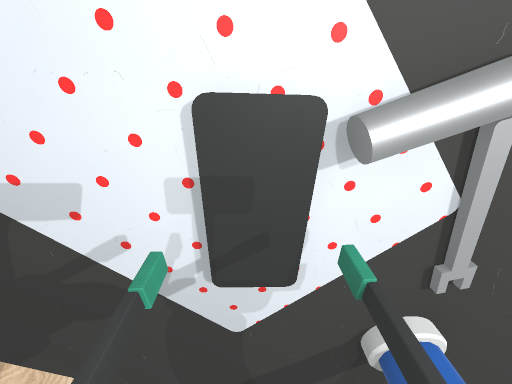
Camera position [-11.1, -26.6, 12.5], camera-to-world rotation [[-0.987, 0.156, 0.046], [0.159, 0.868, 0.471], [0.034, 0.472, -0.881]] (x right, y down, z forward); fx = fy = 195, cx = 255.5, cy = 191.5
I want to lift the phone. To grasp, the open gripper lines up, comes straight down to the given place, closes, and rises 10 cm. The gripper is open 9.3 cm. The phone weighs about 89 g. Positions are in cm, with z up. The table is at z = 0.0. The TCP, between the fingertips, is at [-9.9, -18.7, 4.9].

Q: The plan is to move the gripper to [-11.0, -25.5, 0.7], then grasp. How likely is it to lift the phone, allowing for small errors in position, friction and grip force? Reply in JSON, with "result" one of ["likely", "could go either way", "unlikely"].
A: {"result": "could go either way"}

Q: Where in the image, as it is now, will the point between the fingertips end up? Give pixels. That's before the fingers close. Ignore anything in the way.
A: [250, 109]

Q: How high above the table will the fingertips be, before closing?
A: 0.7 cm
